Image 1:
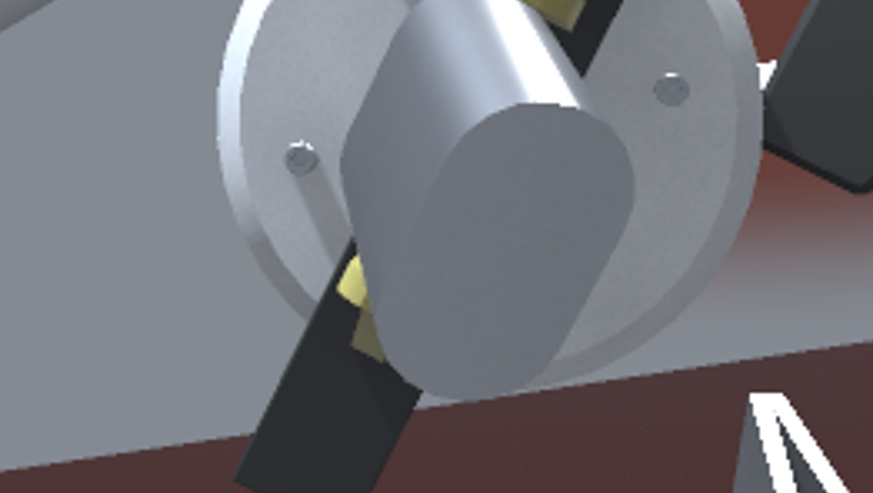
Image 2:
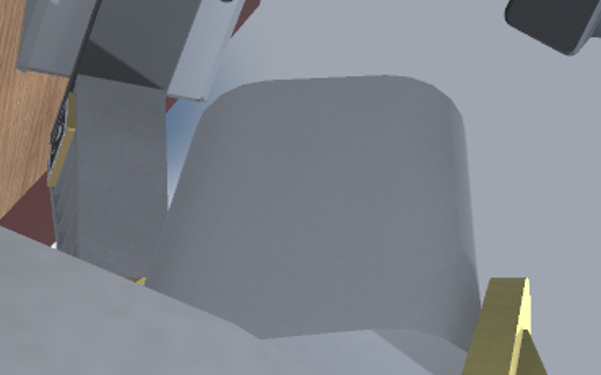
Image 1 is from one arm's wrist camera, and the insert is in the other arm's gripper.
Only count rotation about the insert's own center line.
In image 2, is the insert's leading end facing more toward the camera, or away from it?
Away
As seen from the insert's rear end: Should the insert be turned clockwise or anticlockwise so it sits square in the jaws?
Anticlockwise
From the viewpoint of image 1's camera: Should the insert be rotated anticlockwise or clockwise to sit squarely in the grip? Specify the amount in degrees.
3.4° clockwise
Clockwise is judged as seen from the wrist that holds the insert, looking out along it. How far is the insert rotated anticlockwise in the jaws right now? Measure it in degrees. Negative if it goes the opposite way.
-3.4
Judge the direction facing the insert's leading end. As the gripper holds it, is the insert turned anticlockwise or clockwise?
Anticlockwise
